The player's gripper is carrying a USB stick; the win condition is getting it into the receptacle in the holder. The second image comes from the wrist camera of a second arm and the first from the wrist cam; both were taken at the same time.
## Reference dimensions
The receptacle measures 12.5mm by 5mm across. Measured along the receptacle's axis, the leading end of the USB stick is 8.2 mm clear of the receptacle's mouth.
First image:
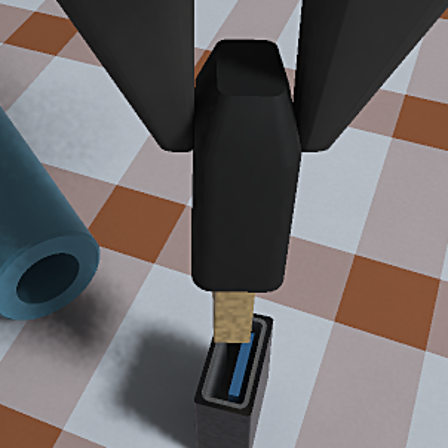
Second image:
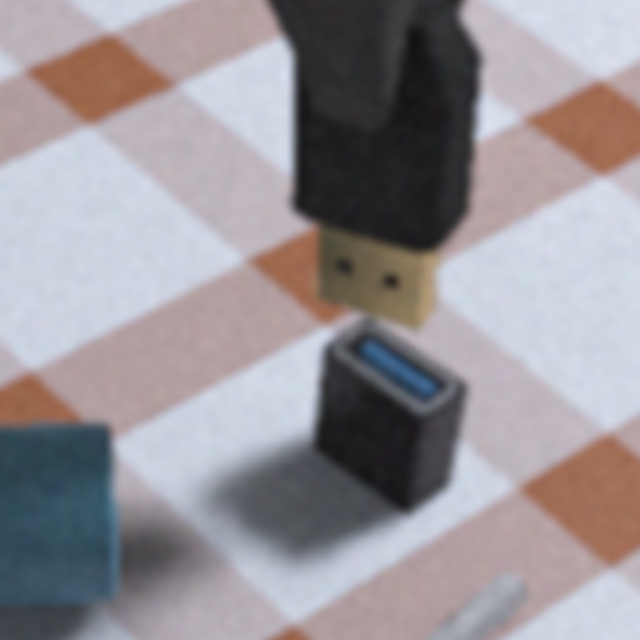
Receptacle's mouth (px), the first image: (235, 358)
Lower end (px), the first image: (229, 305)
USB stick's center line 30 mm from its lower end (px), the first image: (244, 120)
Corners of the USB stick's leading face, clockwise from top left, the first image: (211, 269), (244, 270), (250, 344), (213, 343)
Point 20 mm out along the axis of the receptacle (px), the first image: (237, 268)
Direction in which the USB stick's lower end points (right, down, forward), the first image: [-0.02, 0.78, 0.62]
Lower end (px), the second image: (375, 305)
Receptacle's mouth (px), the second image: (395, 366)
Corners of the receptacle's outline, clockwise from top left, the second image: (336, 348), (367, 326), (454, 385), (424, 408)
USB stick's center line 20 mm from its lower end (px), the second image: (383, 146)
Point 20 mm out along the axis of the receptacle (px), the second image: (416, 226)
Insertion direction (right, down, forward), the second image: [-0.03, 0.68, 0.73]
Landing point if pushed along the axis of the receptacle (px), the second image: (367, 360)
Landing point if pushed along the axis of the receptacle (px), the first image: (229, 339)
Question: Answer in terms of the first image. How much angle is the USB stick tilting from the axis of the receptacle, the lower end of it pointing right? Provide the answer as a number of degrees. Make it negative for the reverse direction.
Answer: -2
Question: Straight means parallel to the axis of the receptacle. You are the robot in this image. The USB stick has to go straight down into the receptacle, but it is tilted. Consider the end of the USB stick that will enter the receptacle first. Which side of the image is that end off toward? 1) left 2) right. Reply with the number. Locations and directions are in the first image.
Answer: 1
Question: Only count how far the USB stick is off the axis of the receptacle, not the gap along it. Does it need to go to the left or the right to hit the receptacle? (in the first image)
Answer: right
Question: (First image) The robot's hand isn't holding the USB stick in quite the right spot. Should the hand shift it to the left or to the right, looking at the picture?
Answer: It should shift it to the right.
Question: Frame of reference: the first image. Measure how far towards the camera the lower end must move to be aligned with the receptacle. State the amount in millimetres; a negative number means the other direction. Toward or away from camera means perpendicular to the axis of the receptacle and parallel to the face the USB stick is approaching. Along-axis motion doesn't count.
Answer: +2.9
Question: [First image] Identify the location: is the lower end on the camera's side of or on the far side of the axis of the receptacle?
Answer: Far side
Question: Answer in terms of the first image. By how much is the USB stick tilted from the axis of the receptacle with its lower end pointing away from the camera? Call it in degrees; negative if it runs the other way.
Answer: -5
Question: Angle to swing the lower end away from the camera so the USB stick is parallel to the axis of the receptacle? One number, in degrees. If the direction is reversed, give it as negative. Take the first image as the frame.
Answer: +5
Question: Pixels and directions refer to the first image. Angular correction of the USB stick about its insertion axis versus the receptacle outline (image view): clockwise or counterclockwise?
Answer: clockwise
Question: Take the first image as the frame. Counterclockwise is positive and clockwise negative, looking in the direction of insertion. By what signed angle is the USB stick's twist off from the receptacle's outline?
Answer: +16°
